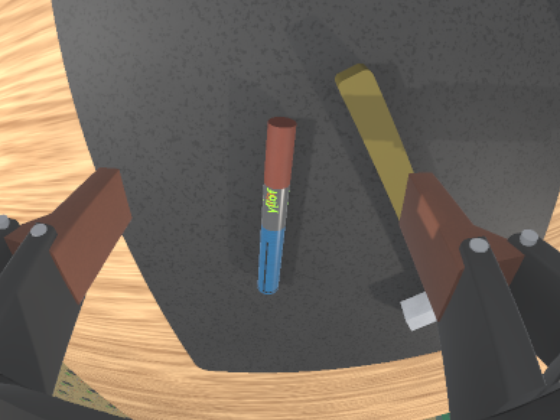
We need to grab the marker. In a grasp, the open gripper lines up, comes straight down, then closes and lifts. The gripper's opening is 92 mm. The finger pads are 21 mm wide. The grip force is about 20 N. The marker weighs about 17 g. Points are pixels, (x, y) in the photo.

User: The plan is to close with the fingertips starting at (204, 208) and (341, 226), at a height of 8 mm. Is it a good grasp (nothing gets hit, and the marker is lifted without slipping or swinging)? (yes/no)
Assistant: yes
